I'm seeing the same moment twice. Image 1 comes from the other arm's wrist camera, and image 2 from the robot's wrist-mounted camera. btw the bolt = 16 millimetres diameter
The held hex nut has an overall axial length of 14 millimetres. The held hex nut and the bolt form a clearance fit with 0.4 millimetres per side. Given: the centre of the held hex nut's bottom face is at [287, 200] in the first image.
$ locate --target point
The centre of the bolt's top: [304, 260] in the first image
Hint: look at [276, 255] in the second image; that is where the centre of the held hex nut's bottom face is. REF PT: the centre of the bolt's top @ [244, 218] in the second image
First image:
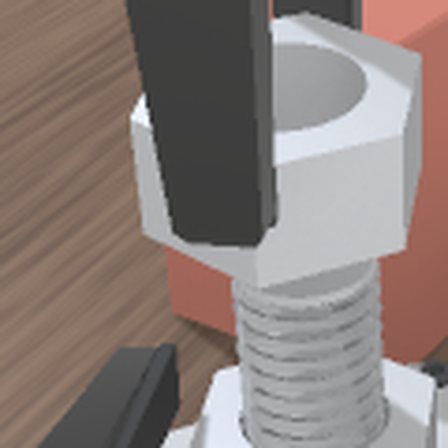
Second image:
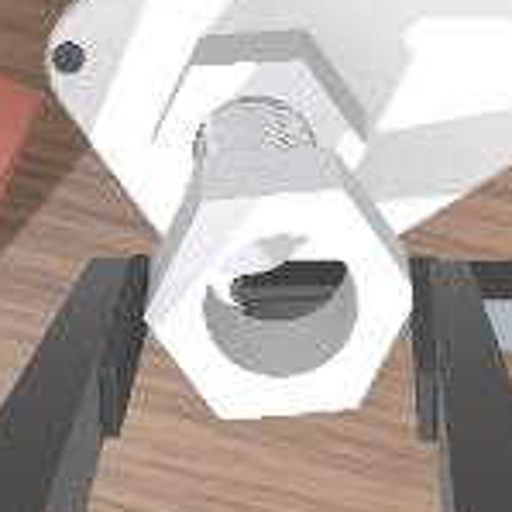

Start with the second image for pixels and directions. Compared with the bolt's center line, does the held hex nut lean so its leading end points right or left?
Left
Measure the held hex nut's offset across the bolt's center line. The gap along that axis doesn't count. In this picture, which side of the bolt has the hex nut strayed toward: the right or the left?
It has strayed toward the right.
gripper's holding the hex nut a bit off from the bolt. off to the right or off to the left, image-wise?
to the right
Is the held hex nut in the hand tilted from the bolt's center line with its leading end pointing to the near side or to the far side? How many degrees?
Far side, 2.6 degrees
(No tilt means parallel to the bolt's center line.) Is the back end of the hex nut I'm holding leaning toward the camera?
Yes.
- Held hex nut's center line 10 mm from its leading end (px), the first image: [282, 117]
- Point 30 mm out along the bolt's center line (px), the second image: [224, 339]
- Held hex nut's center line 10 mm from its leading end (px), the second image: [280, 292]
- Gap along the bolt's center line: 10 mm
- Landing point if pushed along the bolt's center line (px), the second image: [280, 219]
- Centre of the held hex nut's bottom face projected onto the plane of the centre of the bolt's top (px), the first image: [293, 282]
